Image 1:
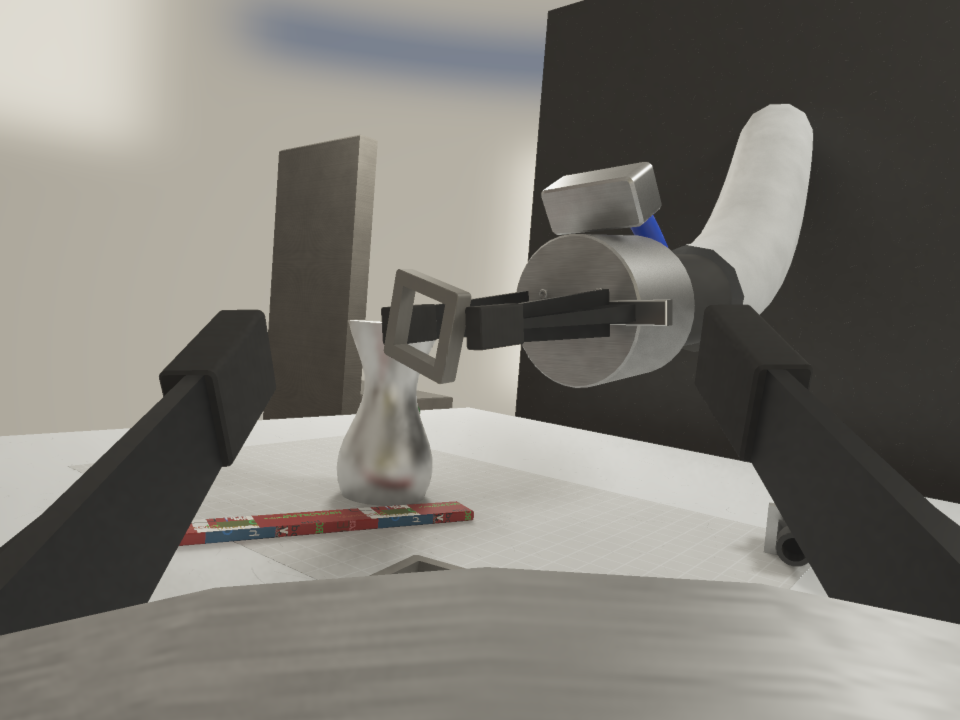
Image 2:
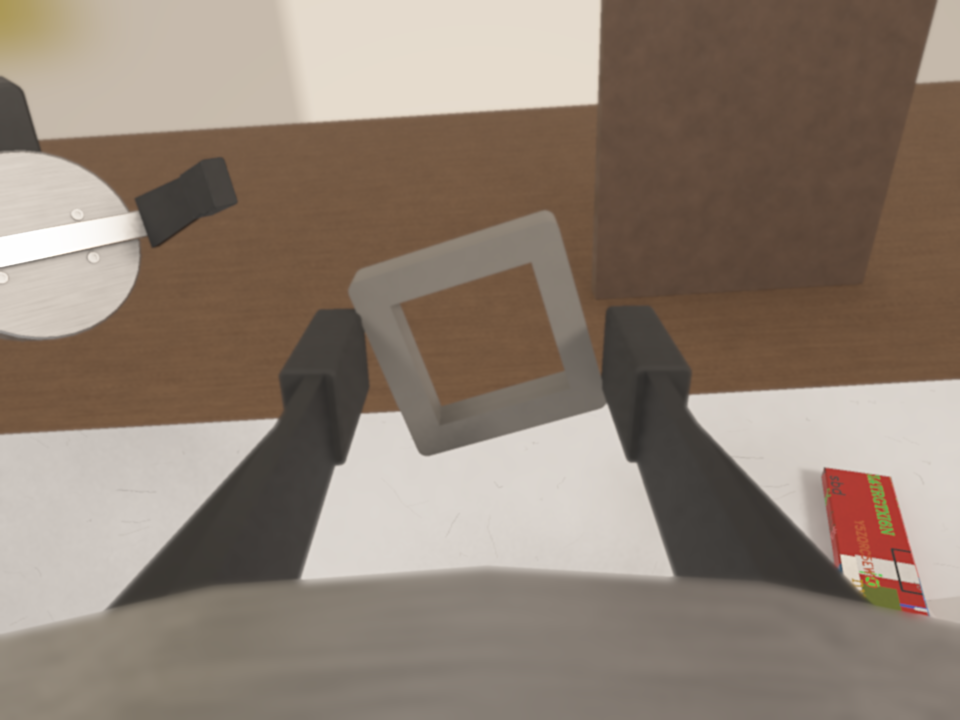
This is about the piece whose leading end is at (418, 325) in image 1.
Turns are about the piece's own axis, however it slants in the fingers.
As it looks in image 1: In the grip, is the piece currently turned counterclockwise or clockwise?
clockwise
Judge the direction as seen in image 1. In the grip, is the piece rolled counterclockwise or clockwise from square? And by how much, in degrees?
17.5° clockwise
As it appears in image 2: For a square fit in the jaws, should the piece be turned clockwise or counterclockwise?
clockwise
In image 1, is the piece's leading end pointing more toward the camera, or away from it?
toward
